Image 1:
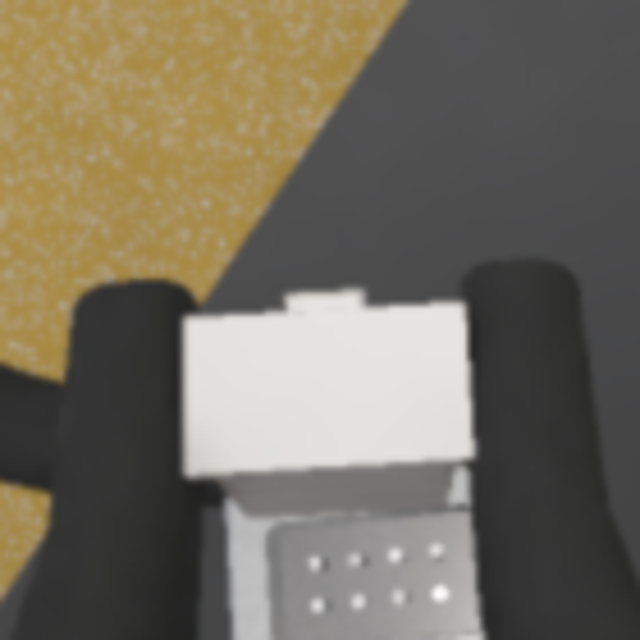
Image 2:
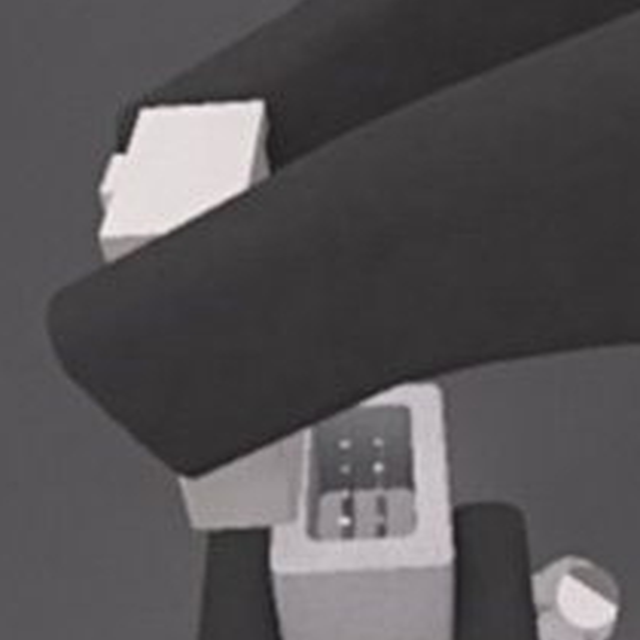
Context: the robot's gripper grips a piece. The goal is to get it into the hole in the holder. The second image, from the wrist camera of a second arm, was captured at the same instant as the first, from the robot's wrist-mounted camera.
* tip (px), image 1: (344, 453)
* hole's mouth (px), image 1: (376, 578)
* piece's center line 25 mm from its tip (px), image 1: (330, 398)
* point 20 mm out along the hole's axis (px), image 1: (360, 573)
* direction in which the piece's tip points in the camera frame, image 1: [-0.04, 0.36, 0.93]
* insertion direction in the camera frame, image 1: [-0.01, 0.31, 0.95]
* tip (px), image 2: (254, 461)
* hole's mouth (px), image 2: (361, 468)
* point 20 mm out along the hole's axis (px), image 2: (346, 289)
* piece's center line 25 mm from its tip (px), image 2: (198, 213)
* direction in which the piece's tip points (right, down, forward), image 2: [0.06, 0.77, 0.63]
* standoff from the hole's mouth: 3 mm
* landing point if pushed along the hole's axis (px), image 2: (258, 486)
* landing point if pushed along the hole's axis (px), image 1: (347, 456)
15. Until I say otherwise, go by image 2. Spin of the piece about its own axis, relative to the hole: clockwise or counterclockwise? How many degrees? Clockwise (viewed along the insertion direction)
clockwise, 2.0°
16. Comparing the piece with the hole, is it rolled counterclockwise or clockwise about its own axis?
clockwise
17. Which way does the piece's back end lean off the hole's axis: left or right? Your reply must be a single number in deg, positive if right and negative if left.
-2.7
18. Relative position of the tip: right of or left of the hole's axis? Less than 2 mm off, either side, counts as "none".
left
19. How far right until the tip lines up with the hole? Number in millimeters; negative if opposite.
9
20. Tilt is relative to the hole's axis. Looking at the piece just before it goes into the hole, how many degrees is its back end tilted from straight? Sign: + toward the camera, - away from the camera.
-2.3°
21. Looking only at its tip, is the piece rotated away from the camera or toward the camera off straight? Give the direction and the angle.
Toward the camera, 2.3°
